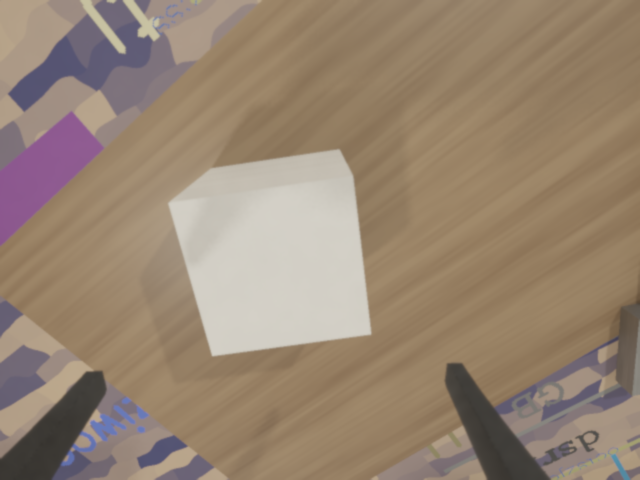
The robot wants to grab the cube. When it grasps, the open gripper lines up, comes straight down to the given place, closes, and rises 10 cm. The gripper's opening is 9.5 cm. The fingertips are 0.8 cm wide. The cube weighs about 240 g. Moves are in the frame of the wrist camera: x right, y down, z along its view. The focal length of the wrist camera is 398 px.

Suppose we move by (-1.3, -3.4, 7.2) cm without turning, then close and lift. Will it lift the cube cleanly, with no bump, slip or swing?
Yes
